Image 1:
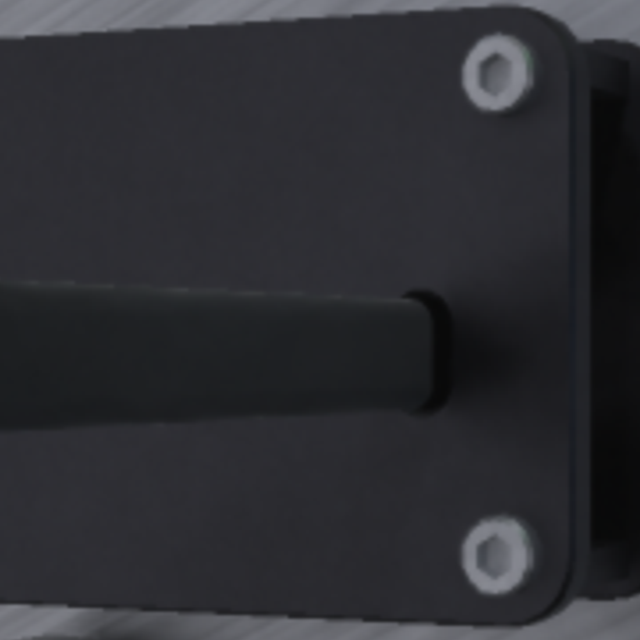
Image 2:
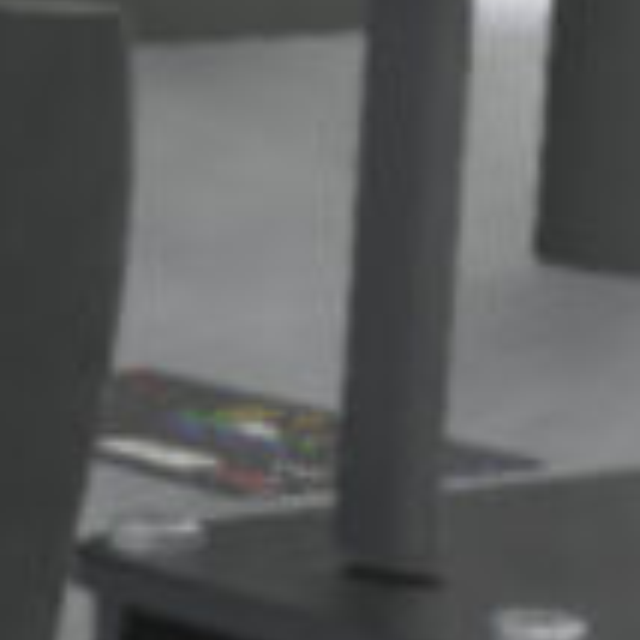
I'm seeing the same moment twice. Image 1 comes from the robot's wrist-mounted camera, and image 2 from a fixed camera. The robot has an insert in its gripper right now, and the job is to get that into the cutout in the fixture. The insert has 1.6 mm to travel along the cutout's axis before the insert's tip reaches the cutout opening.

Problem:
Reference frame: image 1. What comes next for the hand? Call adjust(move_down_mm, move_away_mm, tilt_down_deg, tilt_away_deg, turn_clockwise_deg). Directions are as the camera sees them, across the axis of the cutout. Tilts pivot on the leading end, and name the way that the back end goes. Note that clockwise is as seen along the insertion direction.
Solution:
adjust(-0.1, 0.0, 0, 0, 0)
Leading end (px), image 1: (410, 354)
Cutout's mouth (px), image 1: (420, 353)
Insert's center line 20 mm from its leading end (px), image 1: (253, 355)
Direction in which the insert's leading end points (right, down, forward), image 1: [0.33, 0.02, 0.94]
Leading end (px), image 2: (383, 550)
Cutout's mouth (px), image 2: (384, 574)
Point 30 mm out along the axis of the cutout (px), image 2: (414, 126)
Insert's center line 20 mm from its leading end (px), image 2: (404, 252)
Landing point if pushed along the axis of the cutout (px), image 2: (382, 574)
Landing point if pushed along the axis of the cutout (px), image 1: (421, 354)
